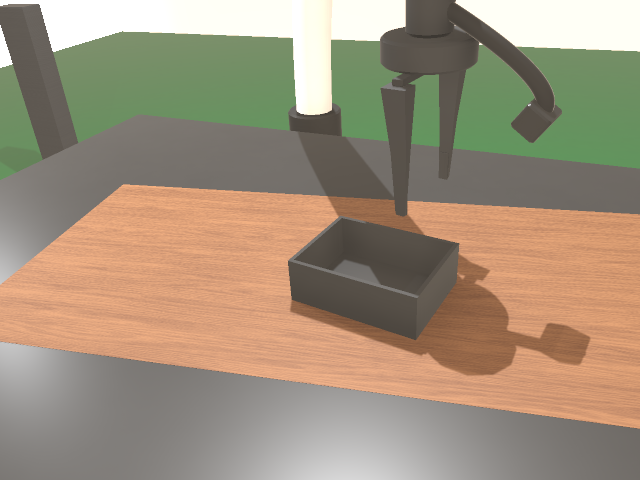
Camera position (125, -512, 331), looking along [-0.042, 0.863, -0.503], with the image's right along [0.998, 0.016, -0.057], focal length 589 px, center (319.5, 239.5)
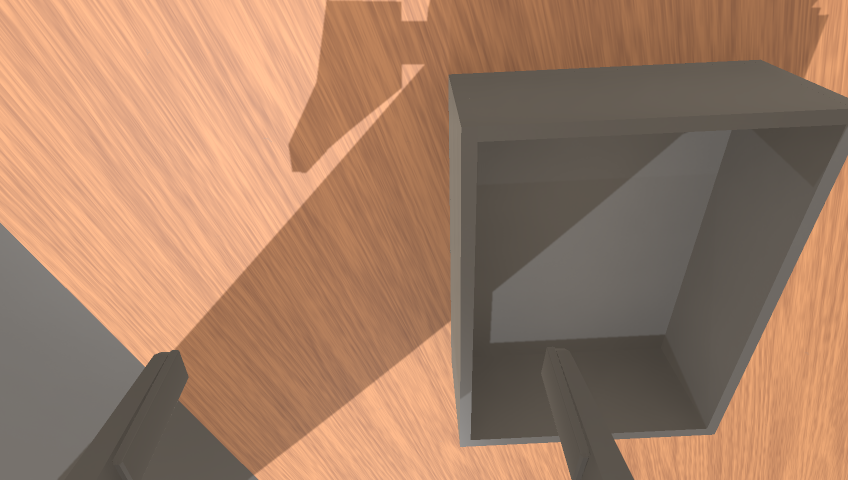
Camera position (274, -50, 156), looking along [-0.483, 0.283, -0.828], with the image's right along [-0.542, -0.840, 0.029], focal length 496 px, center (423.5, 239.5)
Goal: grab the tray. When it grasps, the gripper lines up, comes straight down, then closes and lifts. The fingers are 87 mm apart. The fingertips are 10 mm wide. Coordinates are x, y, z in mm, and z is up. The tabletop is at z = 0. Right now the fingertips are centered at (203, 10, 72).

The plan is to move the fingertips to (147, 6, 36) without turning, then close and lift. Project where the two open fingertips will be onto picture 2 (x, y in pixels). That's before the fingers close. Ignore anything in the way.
(354, 370) and (597, 367)

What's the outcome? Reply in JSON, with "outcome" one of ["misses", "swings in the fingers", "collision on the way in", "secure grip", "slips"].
{"outcome": "secure grip"}

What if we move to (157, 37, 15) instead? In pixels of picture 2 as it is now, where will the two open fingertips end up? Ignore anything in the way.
(280, 346) and (498, 344)

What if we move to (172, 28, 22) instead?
(268, 325) and (504, 323)
